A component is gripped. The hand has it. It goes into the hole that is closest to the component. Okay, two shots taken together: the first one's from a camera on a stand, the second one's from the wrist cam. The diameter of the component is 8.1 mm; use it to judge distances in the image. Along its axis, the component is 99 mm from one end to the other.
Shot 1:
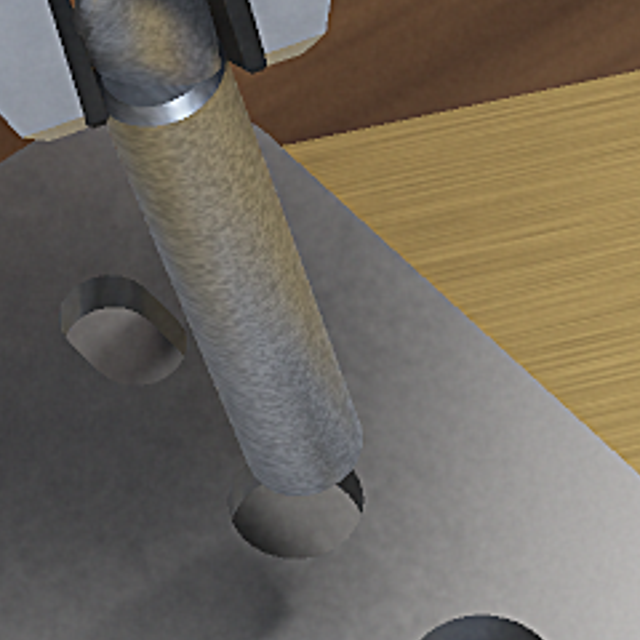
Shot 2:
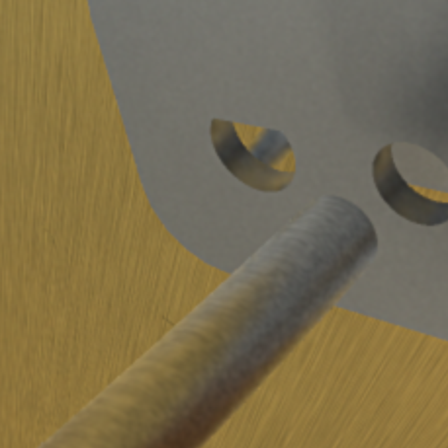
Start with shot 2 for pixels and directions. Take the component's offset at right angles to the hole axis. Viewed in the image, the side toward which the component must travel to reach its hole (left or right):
Right

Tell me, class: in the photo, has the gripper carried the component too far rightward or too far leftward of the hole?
It has carried it too far leftward.

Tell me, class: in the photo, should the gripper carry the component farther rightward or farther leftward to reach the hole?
It should carry it farther rightward.

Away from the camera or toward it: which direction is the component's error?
Away from the camera.

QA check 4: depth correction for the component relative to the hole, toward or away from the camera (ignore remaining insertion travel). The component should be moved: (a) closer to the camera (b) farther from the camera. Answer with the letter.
a

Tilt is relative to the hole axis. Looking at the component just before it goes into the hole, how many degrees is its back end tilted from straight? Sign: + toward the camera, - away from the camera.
+10.4°

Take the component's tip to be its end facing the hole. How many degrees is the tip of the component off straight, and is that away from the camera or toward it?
10.4°, away from the camera
